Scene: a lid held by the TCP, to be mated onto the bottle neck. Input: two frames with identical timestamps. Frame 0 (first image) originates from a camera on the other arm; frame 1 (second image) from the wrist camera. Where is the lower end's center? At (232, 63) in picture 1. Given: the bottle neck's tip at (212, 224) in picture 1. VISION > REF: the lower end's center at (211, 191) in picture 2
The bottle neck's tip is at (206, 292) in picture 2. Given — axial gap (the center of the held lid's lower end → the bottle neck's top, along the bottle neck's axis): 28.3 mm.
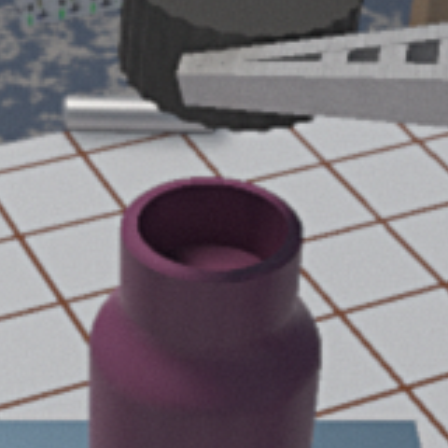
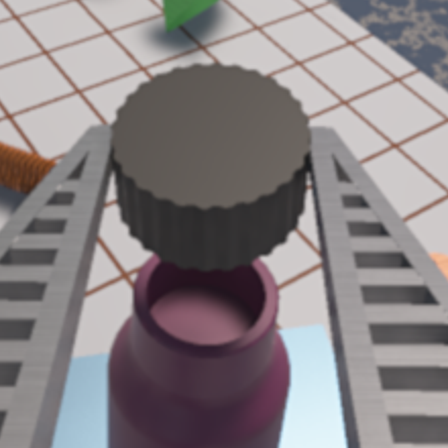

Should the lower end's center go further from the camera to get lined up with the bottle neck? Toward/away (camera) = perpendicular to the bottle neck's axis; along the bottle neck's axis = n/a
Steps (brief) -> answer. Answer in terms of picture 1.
Picture 1: lower end at (232, 63), bottle neck at (212, 224)
Picture 2: lower end at (211, 191), bottle neck at (206, 292)
Let g be the gap along the axis, d the offset away from picture 1's camera, and s the offset to the right in picture 1
s ≈ 1.6 mm
In picture 1 it looks 22.7 mm out along the axis: 0.82 g + 0.57 d = 22.7
In picture 2 it looks -0.7 mm across the axis (right is positive): 0.99 d + 0.17 s = -0.7
Solving: g = 28.4 mm, d = -1.0 mm
Final answer: Yes

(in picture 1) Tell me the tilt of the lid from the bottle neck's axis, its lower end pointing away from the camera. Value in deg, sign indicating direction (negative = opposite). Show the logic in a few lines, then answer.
If it were straight, the lid would be seen about 61° from end-on
It's seen about 57° from end-on
Its back end leans 61 - 57 = 4° nearer to the camera, so its lower end points further from the camera
Final answer: 4

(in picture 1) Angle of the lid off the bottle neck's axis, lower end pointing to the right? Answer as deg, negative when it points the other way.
-3

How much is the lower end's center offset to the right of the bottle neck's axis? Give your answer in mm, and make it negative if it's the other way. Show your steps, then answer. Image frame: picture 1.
Lower end at (232, 63), bottle neck at (212, 224)
Gap along the axis ≈ 28.3 mm
Pushed straight on, it lands at (222, 229)
Its miss has a component of 10.8 px to the right
Scale that way ≈ 6.62 px/mm
Offset = 10.8 / 6.62 = 1.6 mm
Final answer: 1.6

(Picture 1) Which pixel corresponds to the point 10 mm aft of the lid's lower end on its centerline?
(241, 2)

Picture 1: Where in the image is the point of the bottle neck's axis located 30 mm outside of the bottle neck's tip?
(222, 49)

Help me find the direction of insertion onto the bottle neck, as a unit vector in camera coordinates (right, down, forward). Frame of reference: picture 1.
[-0.03, 0.79, 0.61]

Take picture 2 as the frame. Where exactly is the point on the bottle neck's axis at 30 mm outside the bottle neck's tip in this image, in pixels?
(216, 177)

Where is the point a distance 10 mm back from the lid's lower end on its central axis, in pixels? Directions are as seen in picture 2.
(211, 151)

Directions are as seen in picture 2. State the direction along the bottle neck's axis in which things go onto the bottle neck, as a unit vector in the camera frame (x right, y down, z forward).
[-0.07, 0.83, 0.55]

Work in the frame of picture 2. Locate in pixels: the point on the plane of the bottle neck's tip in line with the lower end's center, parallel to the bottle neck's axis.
(202, 299)
